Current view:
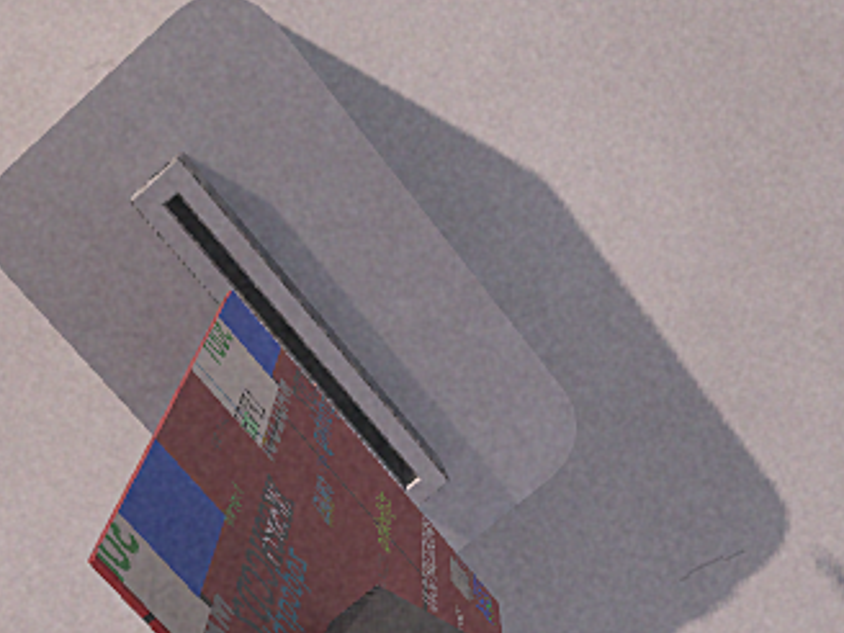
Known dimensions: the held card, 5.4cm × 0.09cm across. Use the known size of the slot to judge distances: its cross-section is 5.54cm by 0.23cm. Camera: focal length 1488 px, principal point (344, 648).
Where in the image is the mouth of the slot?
(296, 346)
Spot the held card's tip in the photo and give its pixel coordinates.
(368, 454)
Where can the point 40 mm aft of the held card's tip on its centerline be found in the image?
(356, 577)
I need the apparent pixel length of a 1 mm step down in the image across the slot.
6.7
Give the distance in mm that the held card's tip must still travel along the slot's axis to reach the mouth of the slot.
Unclear when looking along the axis: roughly 21 to 45 mm. A look from the side would settle it.
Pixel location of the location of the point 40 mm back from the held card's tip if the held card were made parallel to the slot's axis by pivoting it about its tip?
(395, 553)
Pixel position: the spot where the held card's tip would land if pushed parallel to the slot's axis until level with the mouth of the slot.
(351, 392)
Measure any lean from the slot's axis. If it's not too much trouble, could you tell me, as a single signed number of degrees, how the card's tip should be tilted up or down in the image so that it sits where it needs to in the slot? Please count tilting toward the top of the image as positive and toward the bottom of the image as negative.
-3.7°
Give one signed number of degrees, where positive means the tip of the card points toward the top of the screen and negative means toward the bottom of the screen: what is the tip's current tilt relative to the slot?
3.7
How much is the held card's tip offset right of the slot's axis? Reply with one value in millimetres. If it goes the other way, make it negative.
8
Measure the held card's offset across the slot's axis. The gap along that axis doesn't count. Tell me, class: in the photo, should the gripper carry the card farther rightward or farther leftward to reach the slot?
It should carry it farther leftward.
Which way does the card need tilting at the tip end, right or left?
Left
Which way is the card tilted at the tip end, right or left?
Right
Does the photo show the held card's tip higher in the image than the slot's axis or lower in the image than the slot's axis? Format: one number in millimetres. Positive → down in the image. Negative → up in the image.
7
